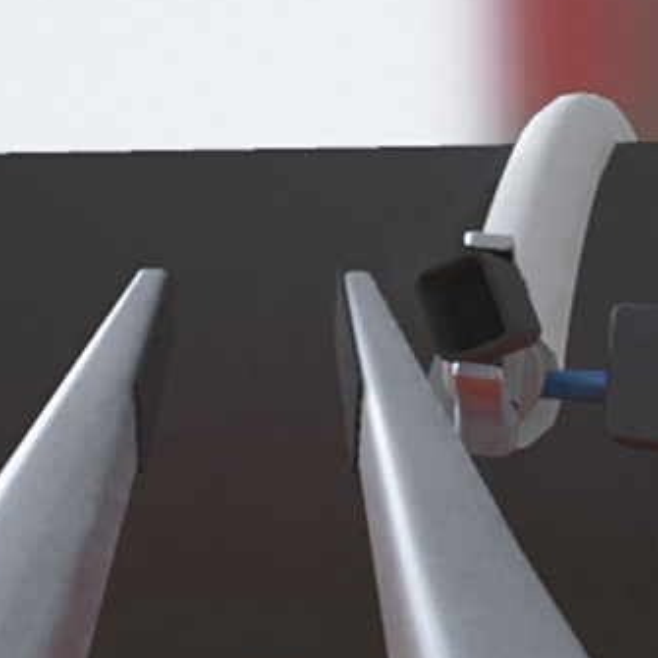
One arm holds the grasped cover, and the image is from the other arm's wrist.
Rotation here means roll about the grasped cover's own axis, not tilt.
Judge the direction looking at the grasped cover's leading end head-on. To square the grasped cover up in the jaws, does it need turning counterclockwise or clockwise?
Clockwise
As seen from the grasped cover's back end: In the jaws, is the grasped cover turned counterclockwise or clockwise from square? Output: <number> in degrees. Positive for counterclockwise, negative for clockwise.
-23.8
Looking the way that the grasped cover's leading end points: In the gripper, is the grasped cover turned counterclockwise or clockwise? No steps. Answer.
Clockwise
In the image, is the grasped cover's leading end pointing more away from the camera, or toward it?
Toward
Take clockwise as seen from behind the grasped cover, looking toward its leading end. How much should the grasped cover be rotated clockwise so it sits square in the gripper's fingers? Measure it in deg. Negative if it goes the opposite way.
-23.8
